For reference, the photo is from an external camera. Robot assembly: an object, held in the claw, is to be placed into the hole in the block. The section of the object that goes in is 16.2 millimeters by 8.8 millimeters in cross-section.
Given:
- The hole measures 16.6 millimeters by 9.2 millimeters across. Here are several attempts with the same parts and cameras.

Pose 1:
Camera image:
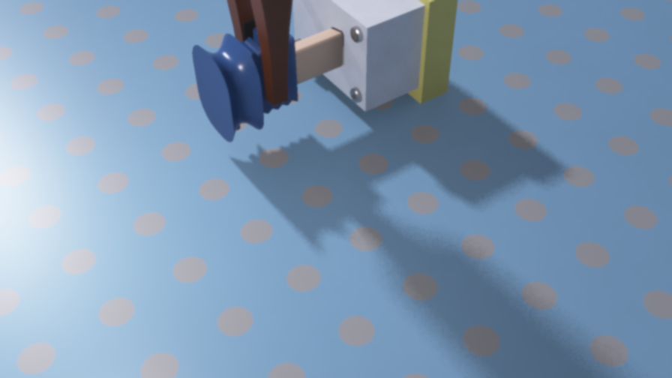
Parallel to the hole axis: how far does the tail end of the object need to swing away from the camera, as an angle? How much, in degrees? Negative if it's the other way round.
0.0
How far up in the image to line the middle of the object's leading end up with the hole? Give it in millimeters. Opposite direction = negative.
0.0
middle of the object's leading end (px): (337, 45)

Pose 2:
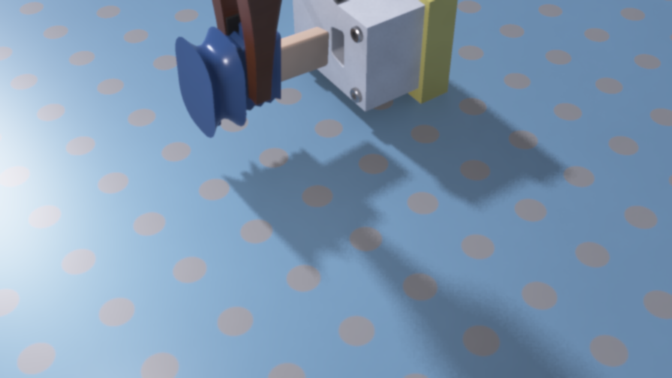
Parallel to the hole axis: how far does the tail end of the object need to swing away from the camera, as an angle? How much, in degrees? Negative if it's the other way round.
2.0
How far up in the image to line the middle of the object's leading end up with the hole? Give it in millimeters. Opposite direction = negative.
-2.6
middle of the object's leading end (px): (322, 44)
